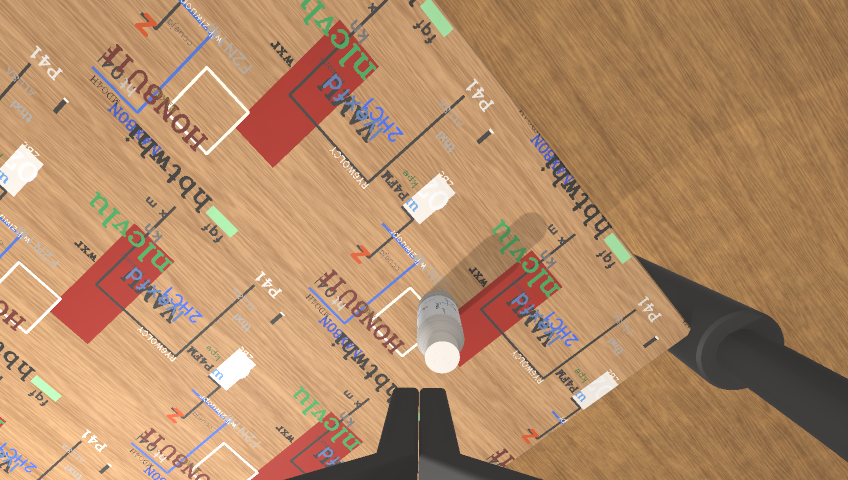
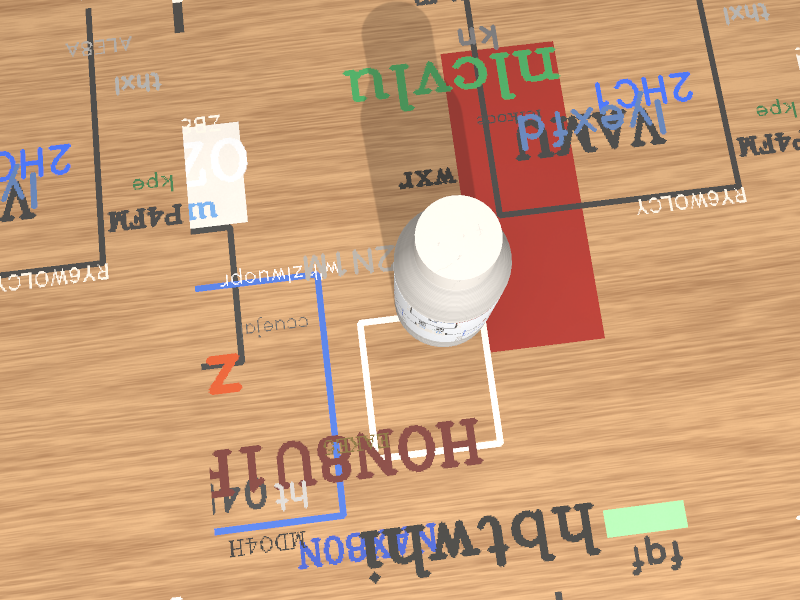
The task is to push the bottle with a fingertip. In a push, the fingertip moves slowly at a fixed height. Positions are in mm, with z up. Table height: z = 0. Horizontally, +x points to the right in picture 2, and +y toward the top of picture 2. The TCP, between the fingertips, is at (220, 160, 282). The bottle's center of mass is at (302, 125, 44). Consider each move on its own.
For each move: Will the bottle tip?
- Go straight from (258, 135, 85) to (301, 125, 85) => Yes
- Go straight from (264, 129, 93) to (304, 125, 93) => Yes
